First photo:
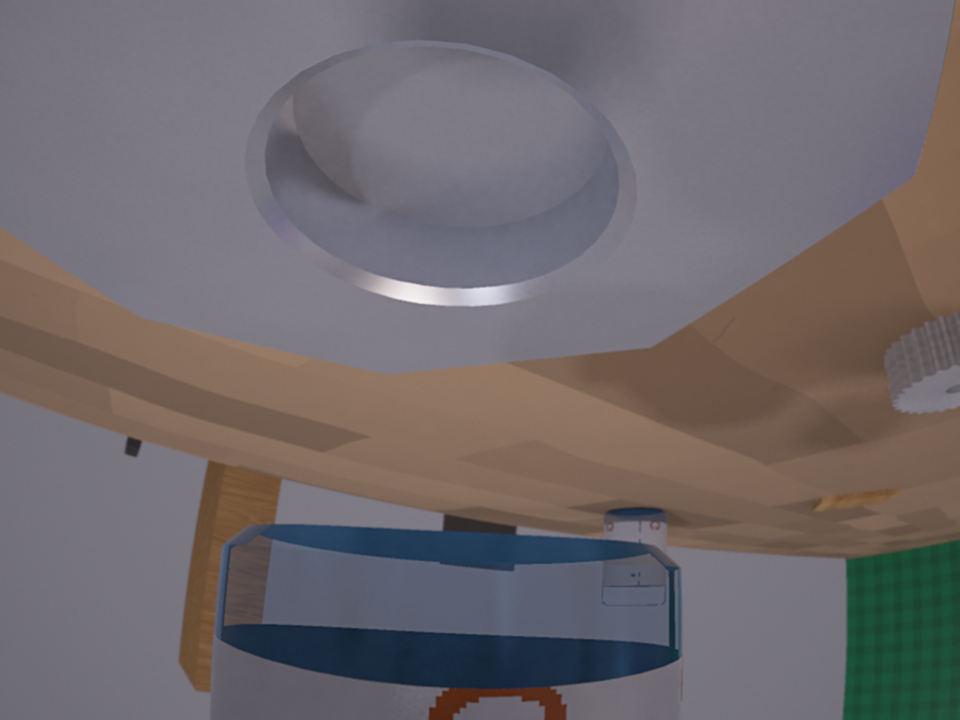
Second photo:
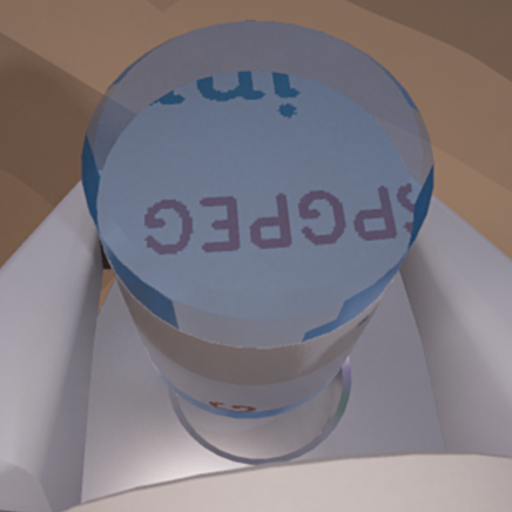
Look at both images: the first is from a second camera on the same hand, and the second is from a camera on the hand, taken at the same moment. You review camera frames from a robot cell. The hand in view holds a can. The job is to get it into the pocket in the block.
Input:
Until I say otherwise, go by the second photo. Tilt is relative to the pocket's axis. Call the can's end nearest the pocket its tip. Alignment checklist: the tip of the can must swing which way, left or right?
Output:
left

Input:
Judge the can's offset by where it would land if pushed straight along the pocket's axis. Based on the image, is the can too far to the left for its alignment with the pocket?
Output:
Yes

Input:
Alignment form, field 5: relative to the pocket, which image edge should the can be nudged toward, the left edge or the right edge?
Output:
Right edge

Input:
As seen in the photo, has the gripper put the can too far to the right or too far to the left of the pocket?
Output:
It has put it too far to the left.

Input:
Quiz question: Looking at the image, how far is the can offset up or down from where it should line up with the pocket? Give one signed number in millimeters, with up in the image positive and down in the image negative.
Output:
+2.6 mm
